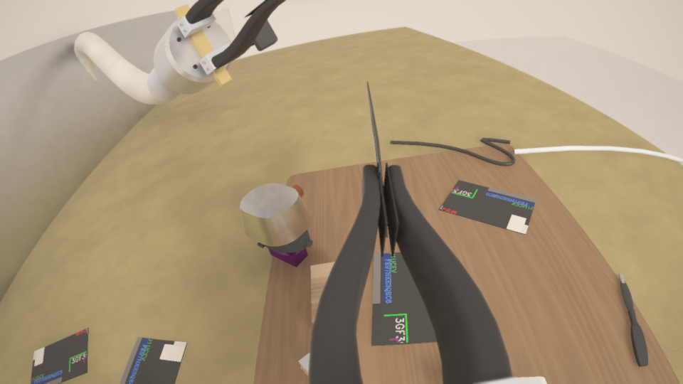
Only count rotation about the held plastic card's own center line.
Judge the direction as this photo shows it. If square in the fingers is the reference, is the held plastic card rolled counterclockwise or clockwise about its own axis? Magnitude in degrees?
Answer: 9.1° counterclockwise
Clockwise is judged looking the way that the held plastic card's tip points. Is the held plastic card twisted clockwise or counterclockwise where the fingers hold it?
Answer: Counterclockwise
